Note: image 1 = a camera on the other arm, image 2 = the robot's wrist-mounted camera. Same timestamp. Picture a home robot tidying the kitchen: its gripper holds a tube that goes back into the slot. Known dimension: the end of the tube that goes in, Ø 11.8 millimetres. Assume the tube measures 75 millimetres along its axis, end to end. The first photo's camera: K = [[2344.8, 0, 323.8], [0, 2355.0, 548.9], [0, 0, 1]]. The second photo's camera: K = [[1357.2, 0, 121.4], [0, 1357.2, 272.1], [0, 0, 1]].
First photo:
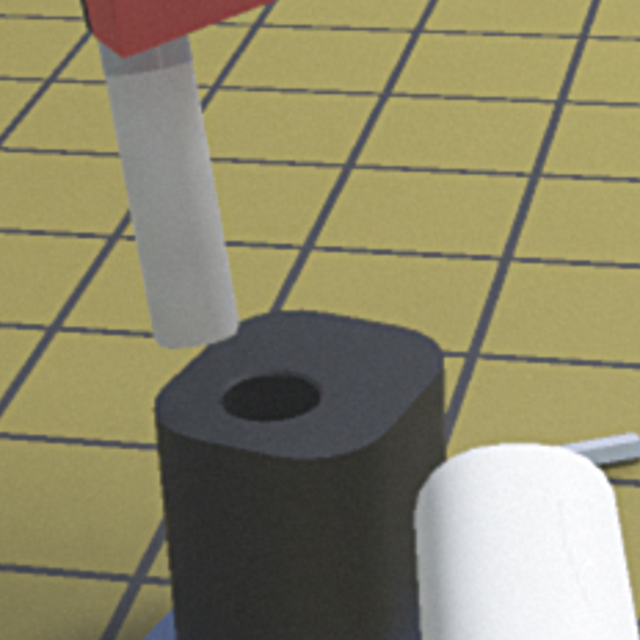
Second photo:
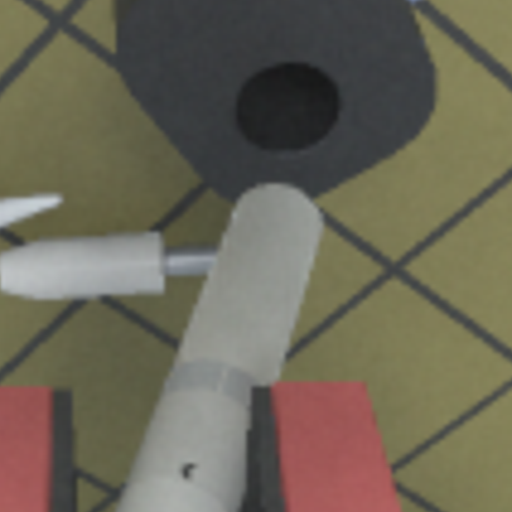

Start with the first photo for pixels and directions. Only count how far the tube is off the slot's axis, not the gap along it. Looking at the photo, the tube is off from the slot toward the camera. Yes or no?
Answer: Yes
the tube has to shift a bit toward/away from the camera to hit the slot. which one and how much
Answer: away, 2.4 mm
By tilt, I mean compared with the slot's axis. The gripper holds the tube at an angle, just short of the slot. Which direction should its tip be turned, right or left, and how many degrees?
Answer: Left, 6 degrees
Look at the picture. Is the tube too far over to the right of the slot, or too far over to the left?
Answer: left
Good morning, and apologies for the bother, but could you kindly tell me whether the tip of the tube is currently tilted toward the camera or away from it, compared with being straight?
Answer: Toward
